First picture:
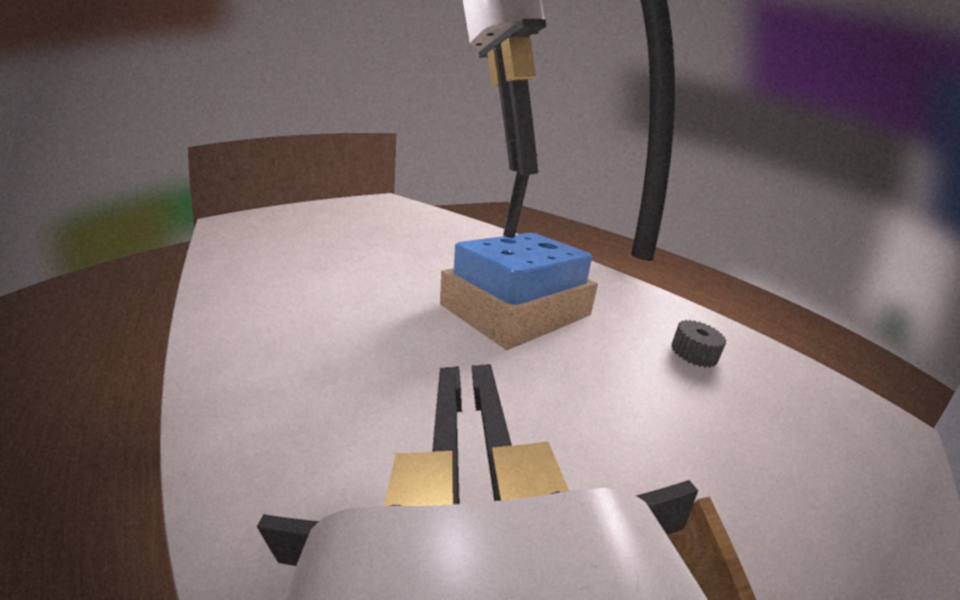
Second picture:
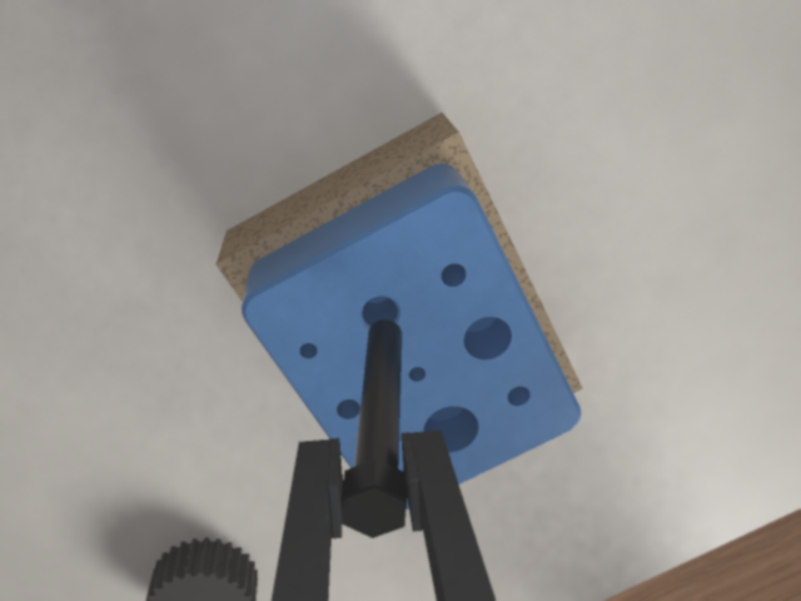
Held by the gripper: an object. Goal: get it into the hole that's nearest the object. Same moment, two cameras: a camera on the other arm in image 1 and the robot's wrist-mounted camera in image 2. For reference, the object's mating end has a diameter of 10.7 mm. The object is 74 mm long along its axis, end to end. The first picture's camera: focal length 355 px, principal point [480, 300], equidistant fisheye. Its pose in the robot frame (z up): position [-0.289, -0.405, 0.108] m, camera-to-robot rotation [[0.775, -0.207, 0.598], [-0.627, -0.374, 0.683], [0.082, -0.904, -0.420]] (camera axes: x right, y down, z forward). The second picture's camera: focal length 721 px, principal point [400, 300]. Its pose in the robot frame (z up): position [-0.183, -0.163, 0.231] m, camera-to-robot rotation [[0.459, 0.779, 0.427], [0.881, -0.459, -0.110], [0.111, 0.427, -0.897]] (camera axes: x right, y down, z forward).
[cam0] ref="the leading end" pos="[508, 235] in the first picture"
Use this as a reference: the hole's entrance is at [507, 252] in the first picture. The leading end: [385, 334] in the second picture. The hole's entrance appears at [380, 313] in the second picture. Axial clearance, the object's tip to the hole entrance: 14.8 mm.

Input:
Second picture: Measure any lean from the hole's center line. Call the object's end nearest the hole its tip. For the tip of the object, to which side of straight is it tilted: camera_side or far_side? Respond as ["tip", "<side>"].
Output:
["tip", "camera_side"]
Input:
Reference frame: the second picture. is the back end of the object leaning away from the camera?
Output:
yes
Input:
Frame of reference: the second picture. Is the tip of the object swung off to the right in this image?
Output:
Yes.
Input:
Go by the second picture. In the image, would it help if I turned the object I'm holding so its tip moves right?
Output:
No
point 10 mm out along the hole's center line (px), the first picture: [508, 241]
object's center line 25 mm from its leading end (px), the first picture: [515, 208]
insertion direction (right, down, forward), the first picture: [-0.08, 0.90, 0.42]
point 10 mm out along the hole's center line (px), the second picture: [382, 327]
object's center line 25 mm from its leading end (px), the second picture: [382, 382]
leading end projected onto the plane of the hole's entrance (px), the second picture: [381, 313]
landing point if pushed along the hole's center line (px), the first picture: [507, 252]
